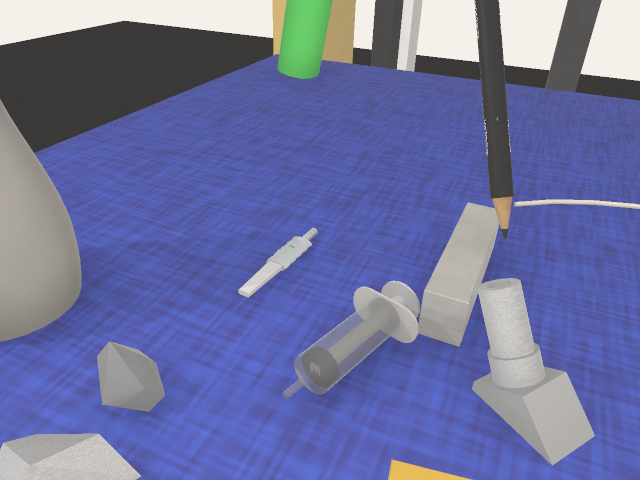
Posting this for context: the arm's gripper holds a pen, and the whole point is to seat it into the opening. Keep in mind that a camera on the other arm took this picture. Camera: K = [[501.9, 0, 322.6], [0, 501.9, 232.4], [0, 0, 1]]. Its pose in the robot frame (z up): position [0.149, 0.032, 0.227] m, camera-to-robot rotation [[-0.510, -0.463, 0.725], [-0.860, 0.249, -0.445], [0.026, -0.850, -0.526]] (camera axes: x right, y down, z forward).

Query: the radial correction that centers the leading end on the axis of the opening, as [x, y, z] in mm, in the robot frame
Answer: [5.2, 4.0, -3.1]
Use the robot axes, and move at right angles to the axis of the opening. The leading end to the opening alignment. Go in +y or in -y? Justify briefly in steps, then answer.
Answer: Move right ≈ -7.1 mm, along [-0.61, -0.71, 0.36]
Move away from the camera ≈ 1.5 mm, along [0.61, -0.71, -0.36]
y: -7.1 × -0.71 + 1.5 × -0.71 = 4.0 mm
So: +y
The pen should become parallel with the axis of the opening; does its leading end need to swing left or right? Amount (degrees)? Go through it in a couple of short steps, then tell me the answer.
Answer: Leading end at (505, 239)
50 mm back along its center line: (496, 128)
If it were straight, that would be at (482, 131)
The difference has a component of 14.9 px right
At about 2.38 px/mm, that's 14.9 / 2.38 = 6.3 mm
Its back end leans asin(6.3 / 50) = 7° that way, so its leading end points left
So: right, 7°
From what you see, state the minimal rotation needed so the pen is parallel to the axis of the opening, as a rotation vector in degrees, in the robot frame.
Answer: [-6, 4, 3]
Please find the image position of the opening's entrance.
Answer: (498, 284)
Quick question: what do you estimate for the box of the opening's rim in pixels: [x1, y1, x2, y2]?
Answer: [486, 280, 511, 287]
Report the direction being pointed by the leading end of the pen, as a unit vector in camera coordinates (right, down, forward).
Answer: [0.11, 0.99, 0.08]
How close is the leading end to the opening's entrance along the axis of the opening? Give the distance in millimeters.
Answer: 20.6 mm
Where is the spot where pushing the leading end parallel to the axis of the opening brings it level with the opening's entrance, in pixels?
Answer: (514, 282)
